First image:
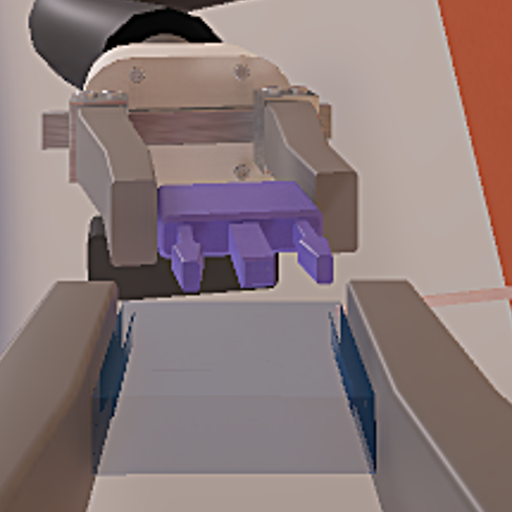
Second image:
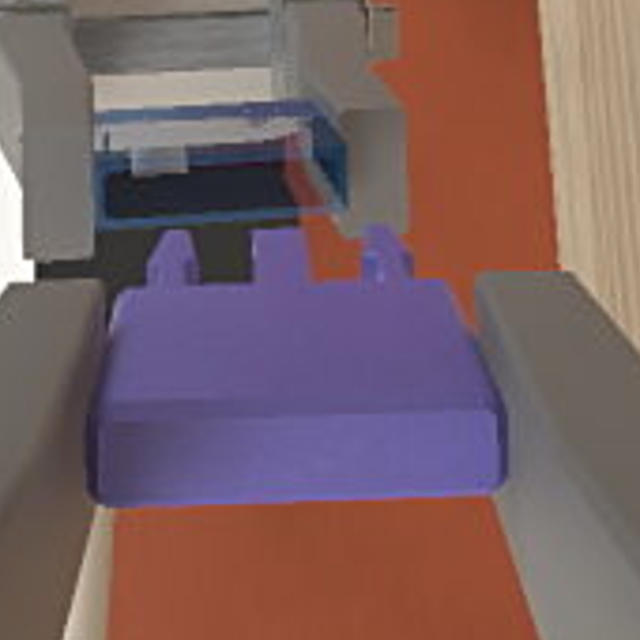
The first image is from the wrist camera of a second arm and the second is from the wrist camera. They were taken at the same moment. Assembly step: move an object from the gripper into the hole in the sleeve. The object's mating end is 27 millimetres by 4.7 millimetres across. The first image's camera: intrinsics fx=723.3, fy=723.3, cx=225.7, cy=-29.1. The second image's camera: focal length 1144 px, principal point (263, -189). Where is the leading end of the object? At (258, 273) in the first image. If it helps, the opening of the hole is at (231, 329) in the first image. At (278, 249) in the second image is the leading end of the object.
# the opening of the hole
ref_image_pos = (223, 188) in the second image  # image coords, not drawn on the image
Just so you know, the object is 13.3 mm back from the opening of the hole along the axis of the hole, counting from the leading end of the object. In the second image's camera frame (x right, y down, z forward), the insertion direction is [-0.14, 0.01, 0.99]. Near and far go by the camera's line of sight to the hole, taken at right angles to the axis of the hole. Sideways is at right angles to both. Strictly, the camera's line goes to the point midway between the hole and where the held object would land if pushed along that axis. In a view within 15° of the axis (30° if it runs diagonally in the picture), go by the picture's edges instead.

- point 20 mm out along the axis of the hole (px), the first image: (230, 273)
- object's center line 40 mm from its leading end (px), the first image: (227, 199)
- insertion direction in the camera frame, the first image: [0.00, -0.02, -1.00]
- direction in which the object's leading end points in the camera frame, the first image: [0.12, -0.02, -0.99]
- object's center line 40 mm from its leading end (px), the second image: (298, 453)
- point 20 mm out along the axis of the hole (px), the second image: (244, 250)
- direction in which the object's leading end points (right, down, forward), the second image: [-0.02, 0.01, 1.00]
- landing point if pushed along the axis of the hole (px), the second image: (260, 208)
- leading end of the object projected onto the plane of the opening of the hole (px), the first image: (263, 310)
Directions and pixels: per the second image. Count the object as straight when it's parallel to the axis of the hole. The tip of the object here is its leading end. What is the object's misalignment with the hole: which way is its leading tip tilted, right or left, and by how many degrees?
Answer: Right, 6 degrees
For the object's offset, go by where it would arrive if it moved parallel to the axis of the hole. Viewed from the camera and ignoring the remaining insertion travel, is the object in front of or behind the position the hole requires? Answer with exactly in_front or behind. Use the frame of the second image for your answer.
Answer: behind
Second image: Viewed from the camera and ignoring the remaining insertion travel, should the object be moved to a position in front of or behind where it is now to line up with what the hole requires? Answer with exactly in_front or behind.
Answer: in_front
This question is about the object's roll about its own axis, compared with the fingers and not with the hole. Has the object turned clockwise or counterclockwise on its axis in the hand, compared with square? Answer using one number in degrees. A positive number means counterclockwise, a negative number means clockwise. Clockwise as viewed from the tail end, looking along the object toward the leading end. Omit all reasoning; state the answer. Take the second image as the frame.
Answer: 0
